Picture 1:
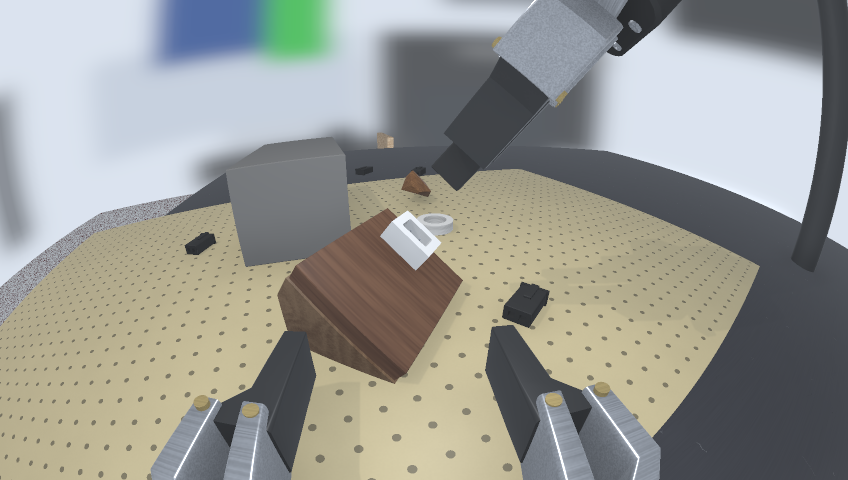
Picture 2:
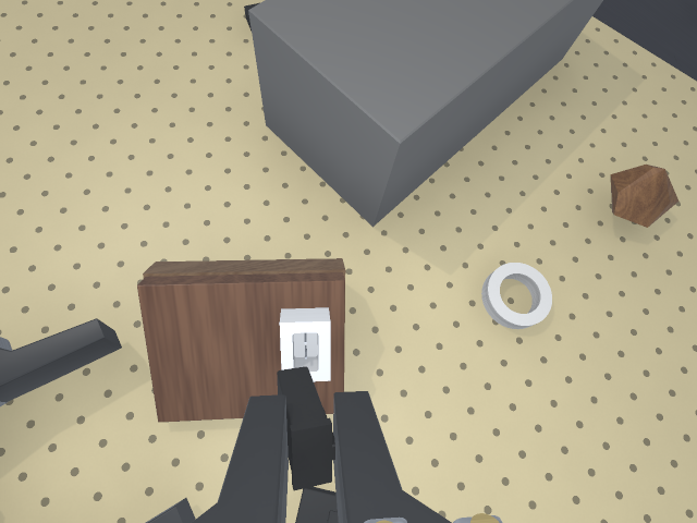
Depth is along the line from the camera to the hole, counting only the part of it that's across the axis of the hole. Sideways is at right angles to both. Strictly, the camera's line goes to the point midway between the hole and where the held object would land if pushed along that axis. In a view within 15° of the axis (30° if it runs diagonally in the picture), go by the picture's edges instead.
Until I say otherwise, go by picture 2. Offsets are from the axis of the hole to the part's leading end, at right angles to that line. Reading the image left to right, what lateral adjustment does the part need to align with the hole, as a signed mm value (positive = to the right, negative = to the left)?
+3.6 mm

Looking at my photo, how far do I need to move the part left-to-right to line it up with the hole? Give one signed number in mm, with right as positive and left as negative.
+3.6 mm

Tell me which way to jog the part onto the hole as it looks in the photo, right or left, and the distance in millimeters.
Right, 3.6 millimeters

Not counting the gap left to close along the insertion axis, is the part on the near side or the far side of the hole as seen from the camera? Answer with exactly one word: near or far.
near

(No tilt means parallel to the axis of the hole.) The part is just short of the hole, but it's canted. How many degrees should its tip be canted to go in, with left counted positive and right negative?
-11°
